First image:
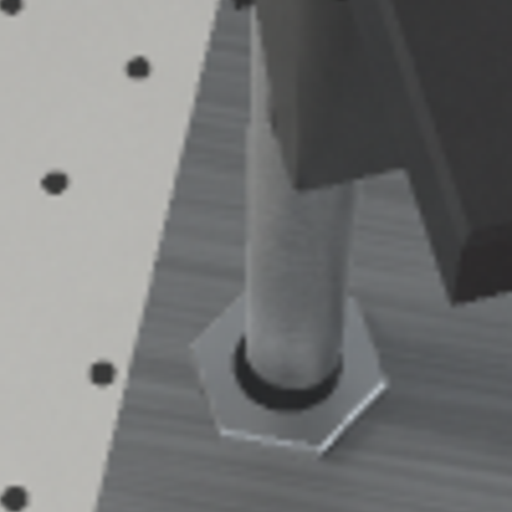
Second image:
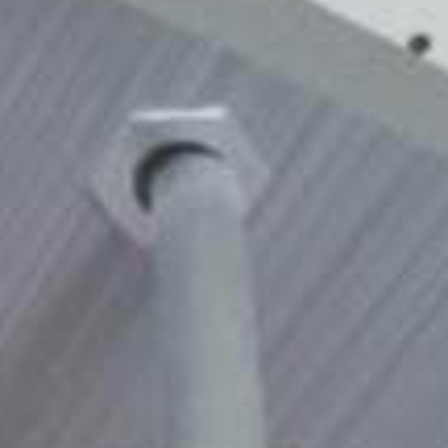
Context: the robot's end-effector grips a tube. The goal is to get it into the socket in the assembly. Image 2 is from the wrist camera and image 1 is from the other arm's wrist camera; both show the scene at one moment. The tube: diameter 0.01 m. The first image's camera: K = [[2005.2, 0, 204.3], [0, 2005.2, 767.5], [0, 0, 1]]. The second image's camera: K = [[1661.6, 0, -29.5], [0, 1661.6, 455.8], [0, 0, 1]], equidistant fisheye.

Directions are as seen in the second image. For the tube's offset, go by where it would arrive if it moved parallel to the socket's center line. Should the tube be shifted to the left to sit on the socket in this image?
Yes
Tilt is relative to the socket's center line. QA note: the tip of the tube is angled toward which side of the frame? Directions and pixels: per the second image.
Right
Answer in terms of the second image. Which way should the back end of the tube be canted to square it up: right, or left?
It should be canted right.
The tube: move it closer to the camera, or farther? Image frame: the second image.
Closer
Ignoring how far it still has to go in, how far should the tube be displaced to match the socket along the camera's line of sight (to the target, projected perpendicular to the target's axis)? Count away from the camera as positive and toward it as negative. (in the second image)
-1.3 mm
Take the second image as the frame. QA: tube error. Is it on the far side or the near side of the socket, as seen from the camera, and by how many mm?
Far side, 1.3 mm
